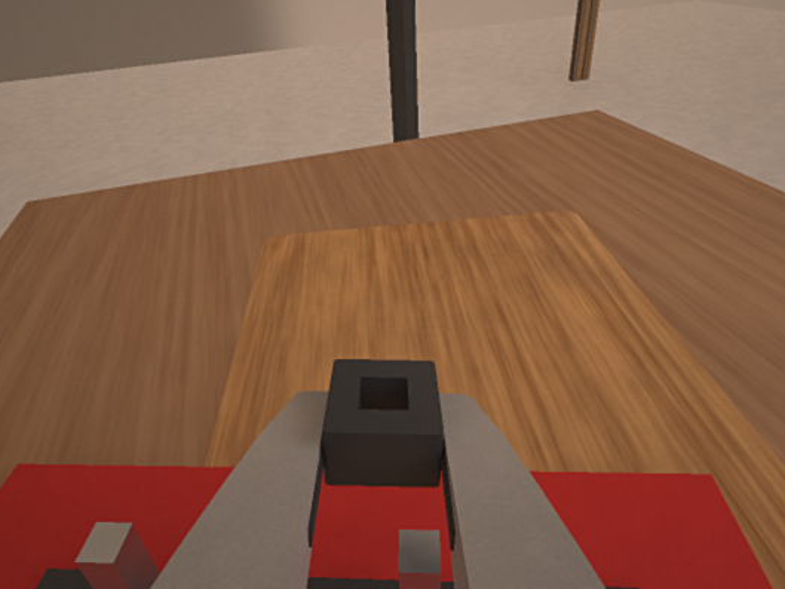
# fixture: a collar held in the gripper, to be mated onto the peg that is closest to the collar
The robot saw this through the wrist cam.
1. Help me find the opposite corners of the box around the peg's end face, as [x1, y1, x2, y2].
[398, 529, 440, 573]
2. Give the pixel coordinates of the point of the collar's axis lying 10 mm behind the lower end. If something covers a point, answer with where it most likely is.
(383, 409)
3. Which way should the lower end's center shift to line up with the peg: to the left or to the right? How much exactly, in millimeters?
7 mm right
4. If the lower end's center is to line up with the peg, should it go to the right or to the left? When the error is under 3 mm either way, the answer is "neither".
Right
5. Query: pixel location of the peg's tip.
(419, 550)
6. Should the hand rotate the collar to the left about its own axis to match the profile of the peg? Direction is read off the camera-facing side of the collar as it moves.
Yes
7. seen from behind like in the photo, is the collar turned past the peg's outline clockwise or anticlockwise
anticlockwise
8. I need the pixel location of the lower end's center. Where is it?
(382, 443)
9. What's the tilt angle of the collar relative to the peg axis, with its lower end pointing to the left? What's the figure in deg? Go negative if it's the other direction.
+5
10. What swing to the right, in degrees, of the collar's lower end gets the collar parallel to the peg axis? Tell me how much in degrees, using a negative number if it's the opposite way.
+5
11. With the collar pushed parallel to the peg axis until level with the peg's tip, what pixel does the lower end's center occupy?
(390, 522)
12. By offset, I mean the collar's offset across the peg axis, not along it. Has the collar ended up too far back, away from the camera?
Yes
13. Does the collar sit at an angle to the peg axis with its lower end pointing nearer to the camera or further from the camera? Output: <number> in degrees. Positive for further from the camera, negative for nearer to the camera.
-9
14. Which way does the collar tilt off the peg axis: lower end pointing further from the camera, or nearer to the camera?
Nearer
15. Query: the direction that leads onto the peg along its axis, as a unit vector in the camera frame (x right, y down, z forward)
[0.06, 0.86, 0.51]
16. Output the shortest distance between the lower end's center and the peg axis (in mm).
10
